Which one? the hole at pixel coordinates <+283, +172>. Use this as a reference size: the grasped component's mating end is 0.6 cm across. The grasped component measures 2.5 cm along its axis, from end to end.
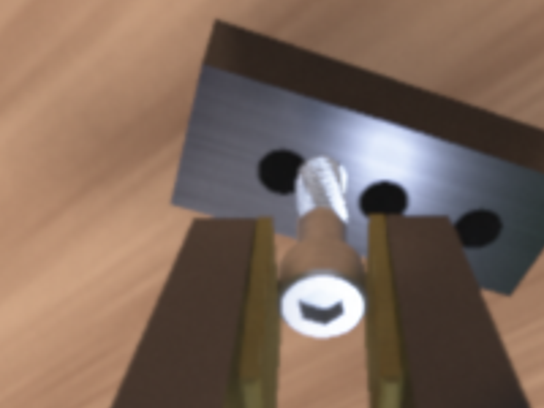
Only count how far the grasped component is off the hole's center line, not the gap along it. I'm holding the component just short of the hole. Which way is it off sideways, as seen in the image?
Right.

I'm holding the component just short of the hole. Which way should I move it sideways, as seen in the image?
Left.

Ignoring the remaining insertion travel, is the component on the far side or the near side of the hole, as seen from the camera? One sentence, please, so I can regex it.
It is on the near side.

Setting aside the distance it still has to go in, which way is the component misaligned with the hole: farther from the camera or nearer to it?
Nearer

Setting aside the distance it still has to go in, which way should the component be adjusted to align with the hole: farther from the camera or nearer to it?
Farther
